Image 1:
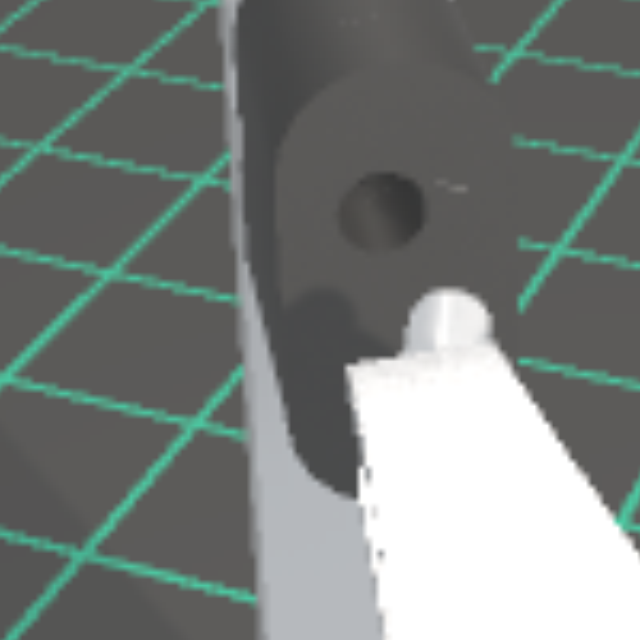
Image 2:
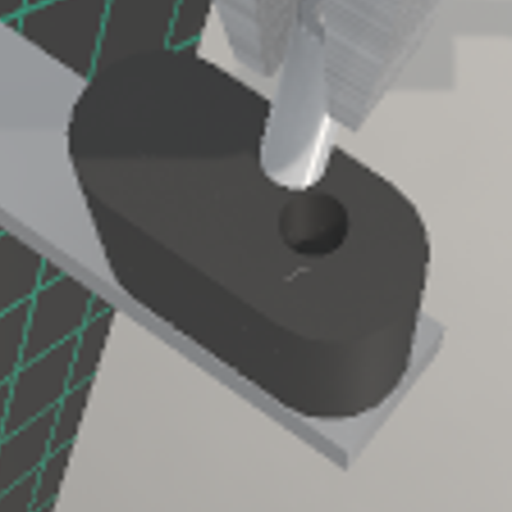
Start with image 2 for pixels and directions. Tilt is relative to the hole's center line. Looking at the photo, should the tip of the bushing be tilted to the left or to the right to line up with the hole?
To the right.
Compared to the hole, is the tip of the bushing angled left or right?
Left.
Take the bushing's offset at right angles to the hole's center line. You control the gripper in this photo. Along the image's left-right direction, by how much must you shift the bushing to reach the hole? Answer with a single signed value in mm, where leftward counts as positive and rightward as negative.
-2.1 mm
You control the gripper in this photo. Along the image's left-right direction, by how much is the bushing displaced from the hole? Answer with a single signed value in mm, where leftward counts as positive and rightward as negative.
+2.1 mm
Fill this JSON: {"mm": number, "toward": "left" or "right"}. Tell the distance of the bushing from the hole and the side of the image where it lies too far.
{"mm": 2.1, "toward": "left"}
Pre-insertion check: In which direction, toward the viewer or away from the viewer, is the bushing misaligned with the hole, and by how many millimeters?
Toward the viewer, 1.4 mm
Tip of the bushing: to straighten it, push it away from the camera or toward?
Away
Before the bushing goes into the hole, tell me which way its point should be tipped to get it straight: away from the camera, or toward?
Away
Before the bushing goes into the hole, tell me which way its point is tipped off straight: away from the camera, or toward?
Toward
